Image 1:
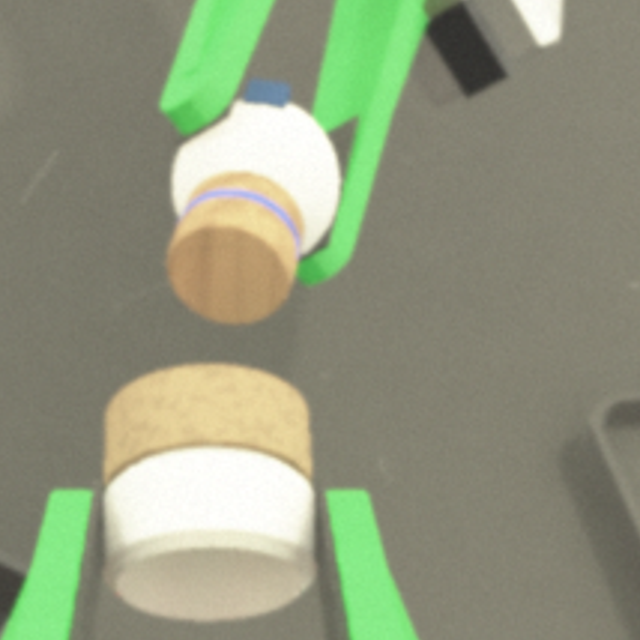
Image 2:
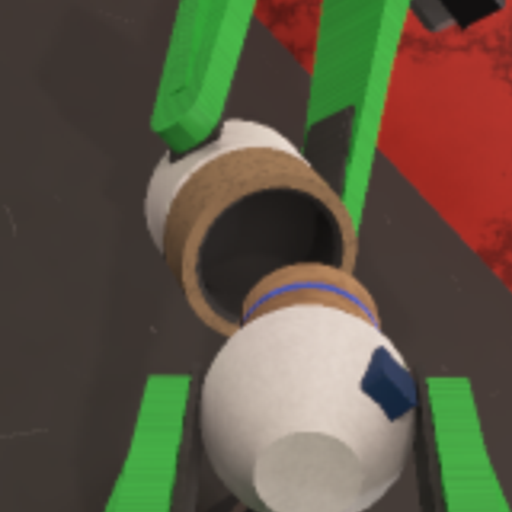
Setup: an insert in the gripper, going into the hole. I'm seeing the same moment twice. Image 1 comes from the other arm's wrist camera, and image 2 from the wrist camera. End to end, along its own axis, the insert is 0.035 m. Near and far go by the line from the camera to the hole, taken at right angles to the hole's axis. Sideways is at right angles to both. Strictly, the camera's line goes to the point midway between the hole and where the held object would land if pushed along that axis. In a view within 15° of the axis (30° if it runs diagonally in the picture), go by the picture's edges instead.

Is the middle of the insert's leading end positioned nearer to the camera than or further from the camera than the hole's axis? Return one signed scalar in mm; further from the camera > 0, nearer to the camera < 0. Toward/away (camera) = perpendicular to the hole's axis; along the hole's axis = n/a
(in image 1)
0.5

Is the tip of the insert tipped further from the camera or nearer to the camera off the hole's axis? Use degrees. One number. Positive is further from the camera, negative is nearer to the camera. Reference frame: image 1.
-15

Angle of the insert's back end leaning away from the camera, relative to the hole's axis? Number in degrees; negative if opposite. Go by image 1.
15

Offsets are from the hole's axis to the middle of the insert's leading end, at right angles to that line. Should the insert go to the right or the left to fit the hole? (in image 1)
It should go to the left.

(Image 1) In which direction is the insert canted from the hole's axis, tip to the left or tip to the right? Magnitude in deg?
left, 12°
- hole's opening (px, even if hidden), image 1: (207, 420)
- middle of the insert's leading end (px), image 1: (227, 276)
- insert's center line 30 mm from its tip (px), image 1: (264, 158)
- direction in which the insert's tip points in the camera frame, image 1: [-0.20, 0.74, -0.64]
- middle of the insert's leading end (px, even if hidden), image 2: (309, 323)
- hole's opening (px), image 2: (271, 260)
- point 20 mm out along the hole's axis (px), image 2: (316, 322)
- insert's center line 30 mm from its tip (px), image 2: (308, 450)
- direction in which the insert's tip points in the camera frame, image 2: [-0.01, -0.53, 0.85]
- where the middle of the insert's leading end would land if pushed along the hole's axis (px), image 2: (254, 248)
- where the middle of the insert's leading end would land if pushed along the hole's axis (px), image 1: (231, 421)

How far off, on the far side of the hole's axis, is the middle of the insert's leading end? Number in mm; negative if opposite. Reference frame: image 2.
-3.2
